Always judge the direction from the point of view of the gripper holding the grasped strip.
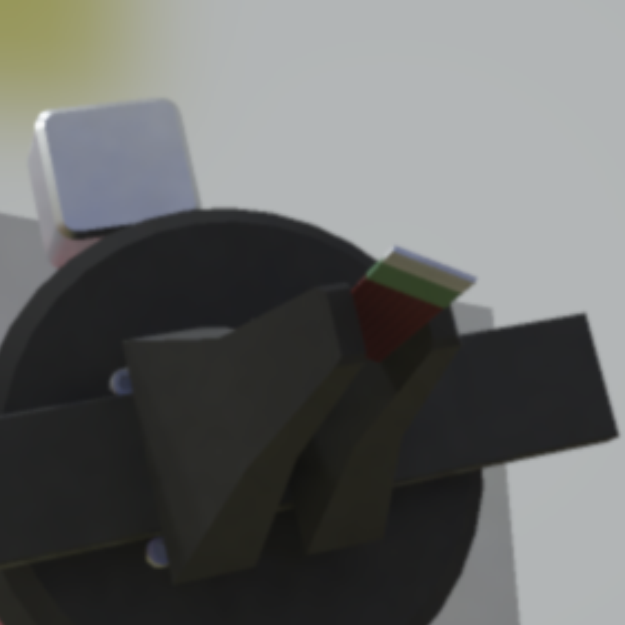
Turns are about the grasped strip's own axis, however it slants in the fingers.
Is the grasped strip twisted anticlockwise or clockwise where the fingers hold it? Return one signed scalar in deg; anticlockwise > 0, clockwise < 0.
31

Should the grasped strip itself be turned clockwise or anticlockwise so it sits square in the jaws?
Clockwise
